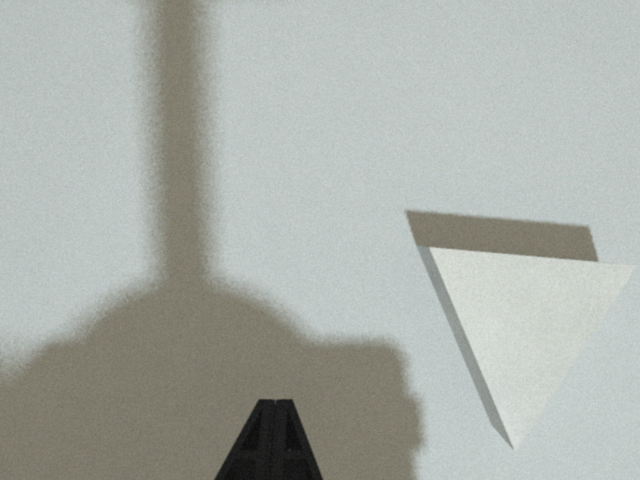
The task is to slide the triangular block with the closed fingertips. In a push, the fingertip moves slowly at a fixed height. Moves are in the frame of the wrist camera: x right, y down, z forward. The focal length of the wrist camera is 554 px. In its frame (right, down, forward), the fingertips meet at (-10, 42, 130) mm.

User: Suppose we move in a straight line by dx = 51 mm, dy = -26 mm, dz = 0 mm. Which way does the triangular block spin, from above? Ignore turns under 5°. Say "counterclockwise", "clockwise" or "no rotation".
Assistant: clockwise
